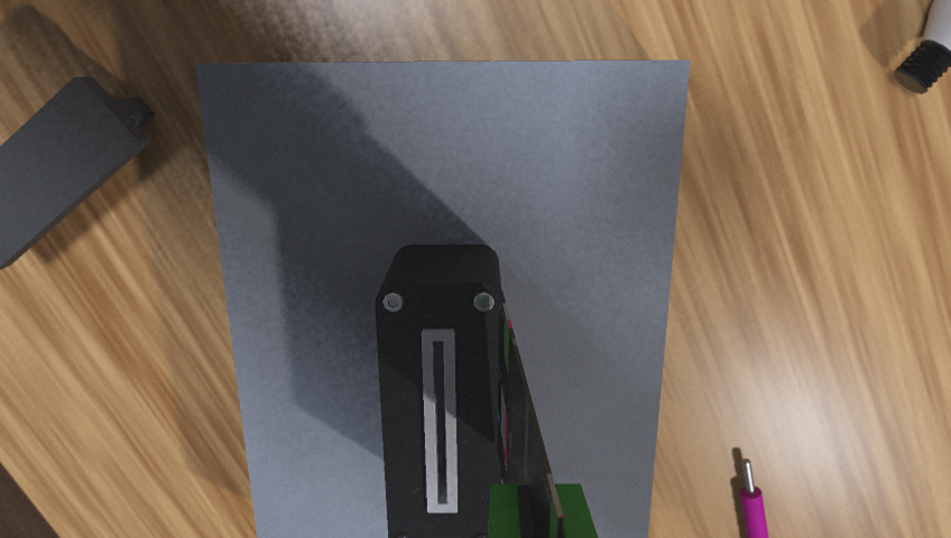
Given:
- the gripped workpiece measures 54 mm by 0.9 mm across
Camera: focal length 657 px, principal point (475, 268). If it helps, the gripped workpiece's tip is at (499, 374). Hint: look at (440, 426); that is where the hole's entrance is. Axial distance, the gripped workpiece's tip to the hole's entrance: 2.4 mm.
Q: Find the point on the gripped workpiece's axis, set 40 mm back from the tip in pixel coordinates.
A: (518, 464)
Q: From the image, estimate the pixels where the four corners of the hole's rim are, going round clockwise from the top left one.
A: (432, 341), (443, 341), (447, 504), (437, 504)
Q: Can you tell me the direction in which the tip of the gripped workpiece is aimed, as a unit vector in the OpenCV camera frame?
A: [-0.07, -0.38, 0.92]
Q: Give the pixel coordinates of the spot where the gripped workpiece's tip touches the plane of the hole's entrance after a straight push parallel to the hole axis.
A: (499, 370)
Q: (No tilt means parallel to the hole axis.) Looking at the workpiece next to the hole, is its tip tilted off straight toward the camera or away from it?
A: Its tip is tilted off toward the camera.
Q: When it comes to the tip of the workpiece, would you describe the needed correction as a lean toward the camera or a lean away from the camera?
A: Away
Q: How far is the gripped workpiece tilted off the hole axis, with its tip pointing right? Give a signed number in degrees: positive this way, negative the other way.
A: -4.8
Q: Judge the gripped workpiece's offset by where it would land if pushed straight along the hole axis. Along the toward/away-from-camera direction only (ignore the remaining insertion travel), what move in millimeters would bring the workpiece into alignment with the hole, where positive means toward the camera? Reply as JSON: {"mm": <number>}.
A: {"mm": -19}
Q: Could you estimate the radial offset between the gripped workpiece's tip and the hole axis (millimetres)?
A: 26 mm
